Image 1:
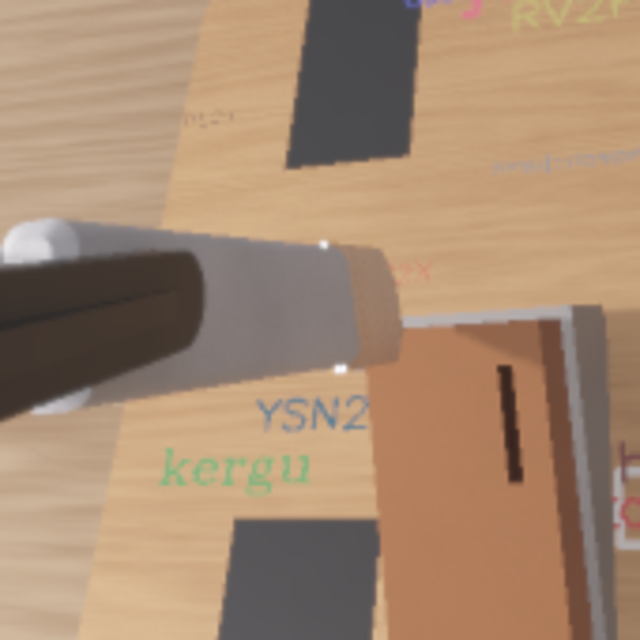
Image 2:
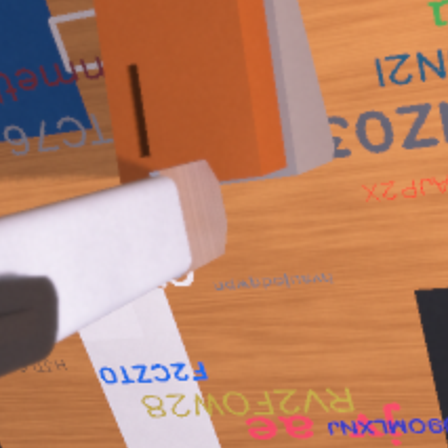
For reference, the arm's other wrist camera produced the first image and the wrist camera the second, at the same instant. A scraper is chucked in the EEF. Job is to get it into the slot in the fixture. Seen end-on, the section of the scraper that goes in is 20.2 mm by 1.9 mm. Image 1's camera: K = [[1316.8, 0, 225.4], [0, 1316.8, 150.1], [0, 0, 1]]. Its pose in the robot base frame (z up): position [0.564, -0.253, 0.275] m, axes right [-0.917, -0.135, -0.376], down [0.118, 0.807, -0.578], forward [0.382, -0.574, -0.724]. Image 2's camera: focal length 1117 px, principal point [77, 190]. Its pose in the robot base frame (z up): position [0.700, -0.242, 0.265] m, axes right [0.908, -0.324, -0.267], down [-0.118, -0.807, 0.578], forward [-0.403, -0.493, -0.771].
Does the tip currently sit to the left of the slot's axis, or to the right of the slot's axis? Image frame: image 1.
left
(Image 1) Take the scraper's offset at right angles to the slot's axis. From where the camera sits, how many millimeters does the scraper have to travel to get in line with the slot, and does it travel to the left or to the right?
19.2 mm, to the right
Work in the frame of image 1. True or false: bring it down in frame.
True
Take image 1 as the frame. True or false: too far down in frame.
False
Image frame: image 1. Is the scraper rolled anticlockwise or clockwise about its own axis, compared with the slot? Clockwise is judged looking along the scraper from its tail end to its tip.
anticlockwise
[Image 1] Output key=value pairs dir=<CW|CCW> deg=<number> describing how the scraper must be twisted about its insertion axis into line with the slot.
dir=CW deg=4
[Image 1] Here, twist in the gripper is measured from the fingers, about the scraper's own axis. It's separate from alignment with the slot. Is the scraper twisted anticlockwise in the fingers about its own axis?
yes
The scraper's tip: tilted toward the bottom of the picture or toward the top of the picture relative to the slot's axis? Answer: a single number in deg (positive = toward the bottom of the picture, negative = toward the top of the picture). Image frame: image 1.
0
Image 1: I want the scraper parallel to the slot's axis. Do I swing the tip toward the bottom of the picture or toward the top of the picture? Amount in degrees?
0°
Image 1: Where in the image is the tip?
[397, 305]
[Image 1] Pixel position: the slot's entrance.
[510, 424]
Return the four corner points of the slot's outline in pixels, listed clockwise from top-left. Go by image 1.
[497, 365], [512, 364], [524, 484], [508, 484]
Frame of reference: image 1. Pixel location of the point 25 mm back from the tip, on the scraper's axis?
[356, 306]
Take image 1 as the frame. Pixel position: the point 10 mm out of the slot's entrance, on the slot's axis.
[499, 429]
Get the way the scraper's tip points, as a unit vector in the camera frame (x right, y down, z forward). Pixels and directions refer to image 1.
[0.39, 0.10, 0.91]
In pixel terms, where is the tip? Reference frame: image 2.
[221, 203]
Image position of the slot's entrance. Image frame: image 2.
[138, 110]
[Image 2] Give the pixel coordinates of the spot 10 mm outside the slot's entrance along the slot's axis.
[122, 112]
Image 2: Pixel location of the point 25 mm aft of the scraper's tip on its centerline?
[186, 216]
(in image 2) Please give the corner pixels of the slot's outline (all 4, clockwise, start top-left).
[125, 65], [136, 63], [150, 156], [139, 157]
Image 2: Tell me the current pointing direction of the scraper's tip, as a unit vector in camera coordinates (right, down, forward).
[0.39, -0.10, 0.91]
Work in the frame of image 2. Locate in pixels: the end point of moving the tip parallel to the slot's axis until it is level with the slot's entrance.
[227, 200]
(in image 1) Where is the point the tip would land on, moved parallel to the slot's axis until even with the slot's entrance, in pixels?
[404, 304]
